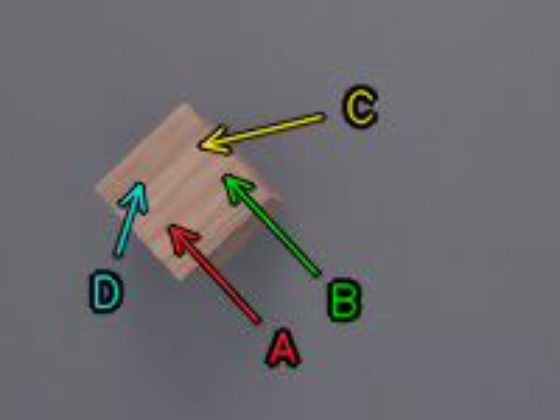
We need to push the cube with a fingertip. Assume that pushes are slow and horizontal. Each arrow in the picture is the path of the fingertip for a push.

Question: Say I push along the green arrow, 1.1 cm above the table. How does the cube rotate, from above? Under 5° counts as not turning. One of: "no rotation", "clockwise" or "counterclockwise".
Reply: counterclockwise
